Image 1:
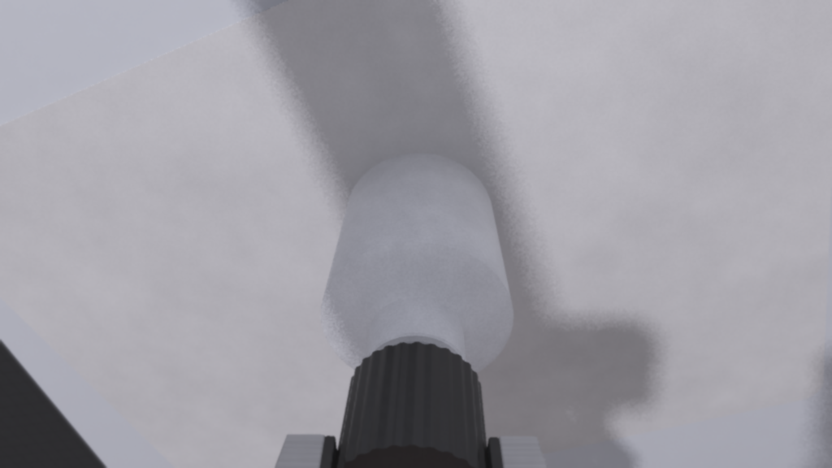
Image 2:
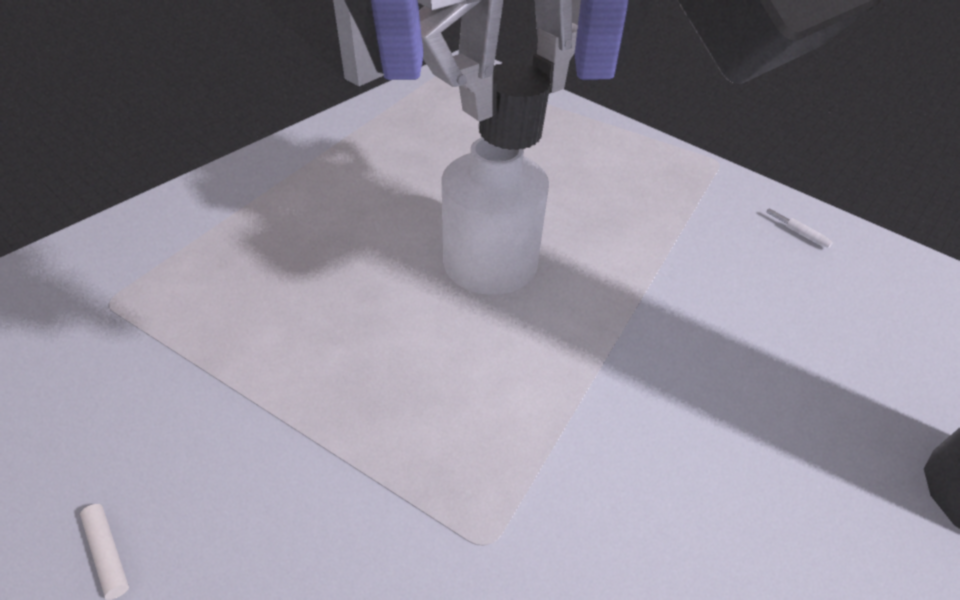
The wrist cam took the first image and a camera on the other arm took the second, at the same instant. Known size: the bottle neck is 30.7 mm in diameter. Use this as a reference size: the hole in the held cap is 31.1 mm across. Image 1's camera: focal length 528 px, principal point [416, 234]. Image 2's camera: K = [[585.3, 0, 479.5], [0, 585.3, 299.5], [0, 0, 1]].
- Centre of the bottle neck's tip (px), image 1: [415, 371]
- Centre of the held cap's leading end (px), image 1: [415, 391]
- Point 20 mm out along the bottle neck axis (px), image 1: [414, 428]
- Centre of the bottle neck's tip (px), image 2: [497, 148]
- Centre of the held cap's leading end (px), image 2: [510, 131]
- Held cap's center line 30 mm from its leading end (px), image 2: [516, 79]
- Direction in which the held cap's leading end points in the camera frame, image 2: [-0.07, 0.66, 0.75]
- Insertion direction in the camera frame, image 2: [-0.03, 0.68, 0.73]
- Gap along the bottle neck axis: 16.6 mm
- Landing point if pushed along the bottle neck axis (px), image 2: [508, 157]
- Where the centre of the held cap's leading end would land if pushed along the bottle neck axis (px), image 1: [416, 346]

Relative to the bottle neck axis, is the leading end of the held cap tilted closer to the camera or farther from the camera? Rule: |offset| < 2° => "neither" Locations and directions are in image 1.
Farther

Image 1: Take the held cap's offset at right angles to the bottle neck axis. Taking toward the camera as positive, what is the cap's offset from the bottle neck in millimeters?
10.4 mm

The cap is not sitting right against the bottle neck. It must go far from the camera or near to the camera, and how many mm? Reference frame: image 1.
Far from the camera, by 10.4 mm.

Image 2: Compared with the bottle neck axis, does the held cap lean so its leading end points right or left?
Left

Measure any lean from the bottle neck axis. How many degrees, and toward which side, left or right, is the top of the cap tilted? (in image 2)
2 degrees, right

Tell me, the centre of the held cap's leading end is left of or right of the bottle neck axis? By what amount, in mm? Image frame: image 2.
Right, 6.6 mm
